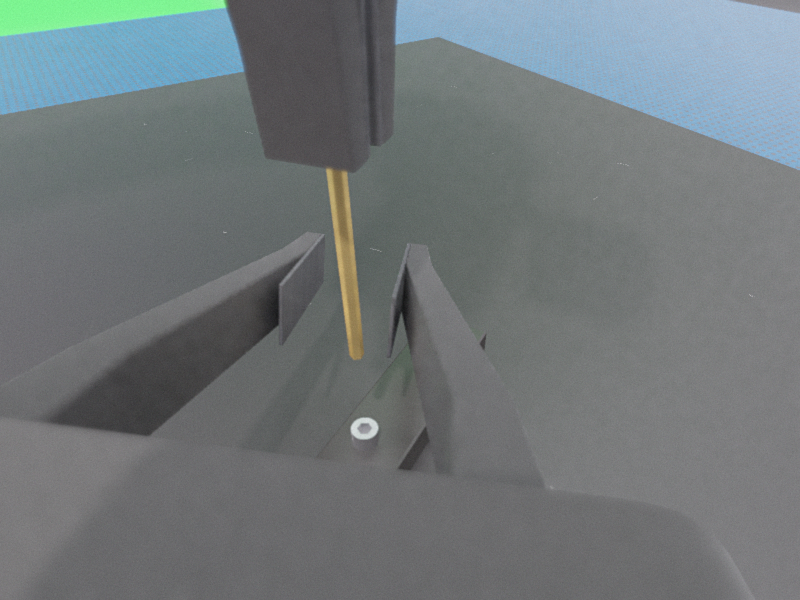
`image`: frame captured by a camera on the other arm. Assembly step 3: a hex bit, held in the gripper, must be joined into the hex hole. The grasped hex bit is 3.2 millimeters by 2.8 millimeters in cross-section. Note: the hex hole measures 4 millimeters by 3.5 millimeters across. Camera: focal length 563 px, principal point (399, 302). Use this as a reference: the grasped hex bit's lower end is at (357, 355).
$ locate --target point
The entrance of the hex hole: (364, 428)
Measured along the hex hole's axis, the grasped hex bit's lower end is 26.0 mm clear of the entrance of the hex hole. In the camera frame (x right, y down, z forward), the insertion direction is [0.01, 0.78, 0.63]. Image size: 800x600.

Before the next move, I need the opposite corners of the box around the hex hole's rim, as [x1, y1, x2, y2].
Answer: [357, 422, 371, 433]

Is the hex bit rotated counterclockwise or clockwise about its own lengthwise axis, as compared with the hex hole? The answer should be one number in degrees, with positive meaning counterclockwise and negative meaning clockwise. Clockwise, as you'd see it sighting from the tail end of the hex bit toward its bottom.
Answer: 8.3

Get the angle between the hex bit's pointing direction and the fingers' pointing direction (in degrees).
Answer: 8.5

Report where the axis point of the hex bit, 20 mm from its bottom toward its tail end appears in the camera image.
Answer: (350, 293)

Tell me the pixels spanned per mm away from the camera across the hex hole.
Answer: 3.1

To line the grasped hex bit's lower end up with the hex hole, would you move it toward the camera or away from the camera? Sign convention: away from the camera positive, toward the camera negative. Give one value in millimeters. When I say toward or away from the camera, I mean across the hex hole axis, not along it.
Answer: 0.1

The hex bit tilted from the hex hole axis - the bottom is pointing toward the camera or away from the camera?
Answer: Away

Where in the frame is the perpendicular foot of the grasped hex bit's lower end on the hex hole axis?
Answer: (359, 354)

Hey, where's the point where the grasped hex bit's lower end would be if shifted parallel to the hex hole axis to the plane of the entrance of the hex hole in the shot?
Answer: (362, 428)

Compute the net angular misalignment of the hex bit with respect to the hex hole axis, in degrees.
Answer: 8.5
